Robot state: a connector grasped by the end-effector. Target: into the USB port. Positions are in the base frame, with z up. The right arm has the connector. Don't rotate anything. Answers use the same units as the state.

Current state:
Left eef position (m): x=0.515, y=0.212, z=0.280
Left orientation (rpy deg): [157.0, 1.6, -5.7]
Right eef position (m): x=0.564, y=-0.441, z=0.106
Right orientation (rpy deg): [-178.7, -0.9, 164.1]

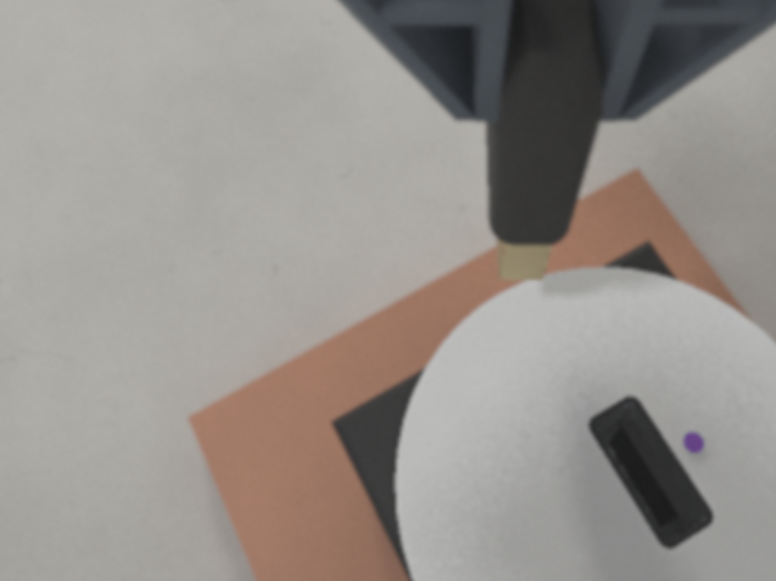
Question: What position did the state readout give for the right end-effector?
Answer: x=0.564, y=-0.441, z=0.106
